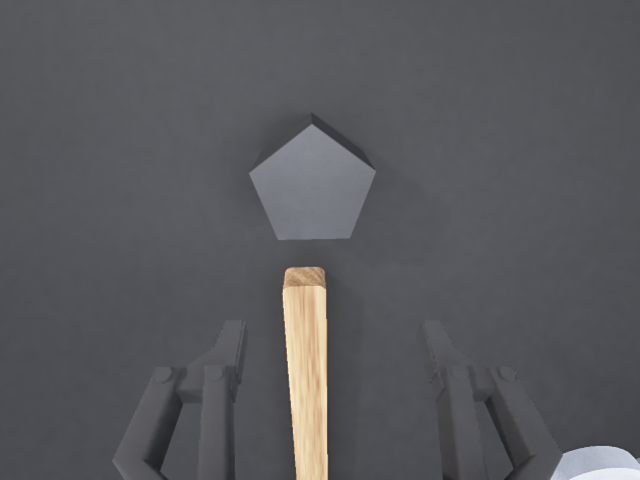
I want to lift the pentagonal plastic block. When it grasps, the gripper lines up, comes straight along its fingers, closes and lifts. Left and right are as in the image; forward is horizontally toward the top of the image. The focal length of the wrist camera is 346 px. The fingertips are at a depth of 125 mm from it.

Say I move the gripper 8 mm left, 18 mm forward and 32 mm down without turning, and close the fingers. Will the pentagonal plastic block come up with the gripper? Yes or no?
No

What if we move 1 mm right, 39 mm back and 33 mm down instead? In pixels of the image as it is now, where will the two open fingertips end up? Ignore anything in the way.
(268, 344) and (392, 344)

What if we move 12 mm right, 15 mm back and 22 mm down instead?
(287, 320) and (427, 321)

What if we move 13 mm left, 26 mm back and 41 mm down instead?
(239, 313) and (364, 313)

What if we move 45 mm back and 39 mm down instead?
(267, 345) and (386, 345)

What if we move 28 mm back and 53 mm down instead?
(268, 302) and (384, 303)

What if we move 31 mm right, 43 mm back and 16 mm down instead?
(329, 375) and (462, 375)

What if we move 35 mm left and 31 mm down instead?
(177, 281) and (319, 282)

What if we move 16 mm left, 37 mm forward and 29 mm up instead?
(144, 287) and (406, 289)
